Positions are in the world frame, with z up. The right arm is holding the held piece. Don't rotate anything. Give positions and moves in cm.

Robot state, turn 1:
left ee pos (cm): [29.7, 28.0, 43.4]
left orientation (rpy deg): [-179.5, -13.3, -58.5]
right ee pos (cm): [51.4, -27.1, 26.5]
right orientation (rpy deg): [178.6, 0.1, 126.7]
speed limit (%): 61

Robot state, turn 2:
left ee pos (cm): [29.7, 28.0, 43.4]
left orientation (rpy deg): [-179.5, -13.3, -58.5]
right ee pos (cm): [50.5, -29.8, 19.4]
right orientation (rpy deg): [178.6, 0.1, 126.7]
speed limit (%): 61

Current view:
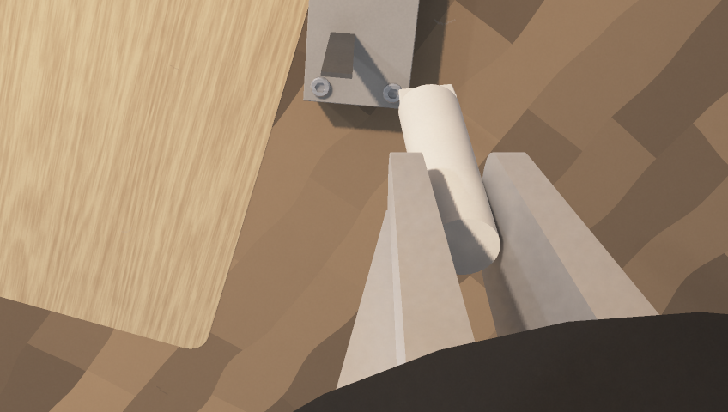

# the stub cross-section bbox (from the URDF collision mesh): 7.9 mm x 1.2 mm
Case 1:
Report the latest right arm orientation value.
[178.6, 0.1, 126.7]
